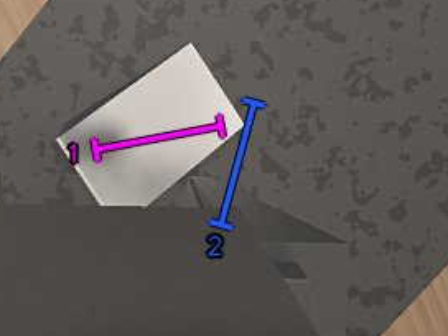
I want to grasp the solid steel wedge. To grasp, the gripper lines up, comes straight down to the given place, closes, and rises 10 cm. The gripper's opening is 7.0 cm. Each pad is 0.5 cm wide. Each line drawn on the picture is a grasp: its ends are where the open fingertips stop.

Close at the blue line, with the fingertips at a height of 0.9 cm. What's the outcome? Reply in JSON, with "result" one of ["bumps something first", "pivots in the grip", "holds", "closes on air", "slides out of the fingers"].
{"result": "closes on air"}
